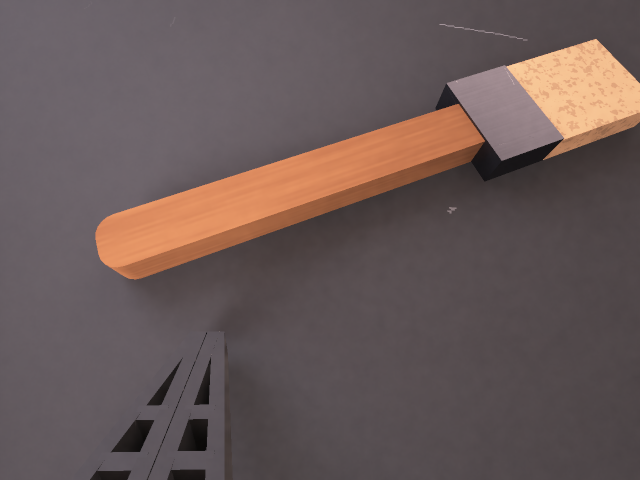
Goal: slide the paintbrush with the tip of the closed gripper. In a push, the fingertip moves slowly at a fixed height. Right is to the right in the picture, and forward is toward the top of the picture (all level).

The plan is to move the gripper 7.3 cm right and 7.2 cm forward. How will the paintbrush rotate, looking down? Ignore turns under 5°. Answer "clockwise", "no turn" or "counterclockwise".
clockwise
